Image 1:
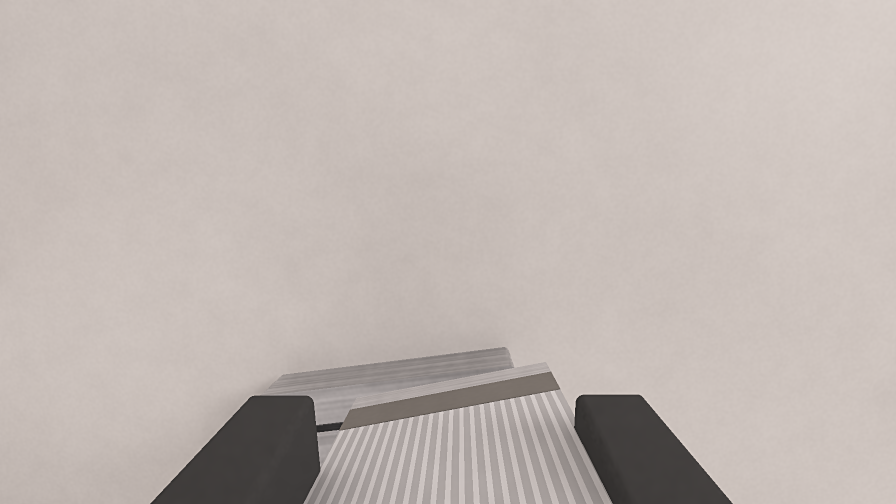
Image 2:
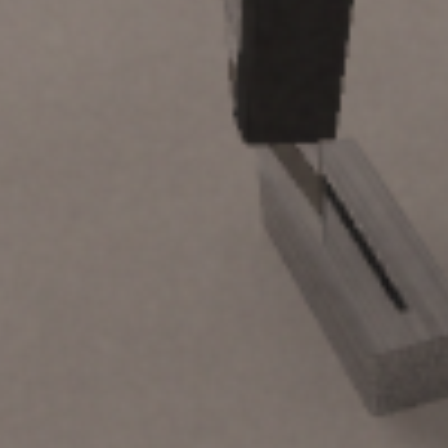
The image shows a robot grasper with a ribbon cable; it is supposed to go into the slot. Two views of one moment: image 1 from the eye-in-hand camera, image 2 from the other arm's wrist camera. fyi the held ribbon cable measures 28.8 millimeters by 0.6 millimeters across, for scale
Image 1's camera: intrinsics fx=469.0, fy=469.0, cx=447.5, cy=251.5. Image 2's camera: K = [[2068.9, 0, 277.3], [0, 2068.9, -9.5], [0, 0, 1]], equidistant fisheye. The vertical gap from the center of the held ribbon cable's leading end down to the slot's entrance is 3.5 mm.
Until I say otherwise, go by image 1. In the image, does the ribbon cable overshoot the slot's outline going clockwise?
No.

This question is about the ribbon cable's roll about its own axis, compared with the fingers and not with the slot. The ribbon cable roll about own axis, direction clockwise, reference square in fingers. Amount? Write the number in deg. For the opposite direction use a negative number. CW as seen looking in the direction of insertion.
-11

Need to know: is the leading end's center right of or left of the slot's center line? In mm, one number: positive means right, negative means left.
7.9

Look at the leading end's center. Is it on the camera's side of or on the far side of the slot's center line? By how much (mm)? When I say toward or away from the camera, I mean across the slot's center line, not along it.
9.7 mm to the camera's side

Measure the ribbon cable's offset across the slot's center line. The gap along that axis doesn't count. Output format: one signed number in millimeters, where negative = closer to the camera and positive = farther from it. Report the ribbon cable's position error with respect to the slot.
-9.7
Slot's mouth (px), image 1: (389, 421)
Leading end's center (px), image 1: (450, 382)
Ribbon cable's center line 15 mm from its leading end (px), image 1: (447, 430)
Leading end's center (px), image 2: (278, 180)
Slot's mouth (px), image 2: (360, 238)
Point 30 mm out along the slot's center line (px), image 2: (348, 25)
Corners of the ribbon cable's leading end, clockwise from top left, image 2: (235, 124), (239, 123), (325, 240), (320, 242)
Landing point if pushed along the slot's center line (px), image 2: (280, 203)
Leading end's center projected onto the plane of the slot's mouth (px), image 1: (451, 373)
